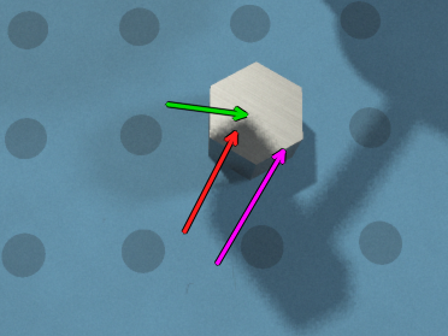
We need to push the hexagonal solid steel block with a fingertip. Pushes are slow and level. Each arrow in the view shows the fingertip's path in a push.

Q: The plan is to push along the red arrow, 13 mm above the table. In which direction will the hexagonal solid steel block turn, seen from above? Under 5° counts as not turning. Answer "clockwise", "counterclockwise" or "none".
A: clockwise
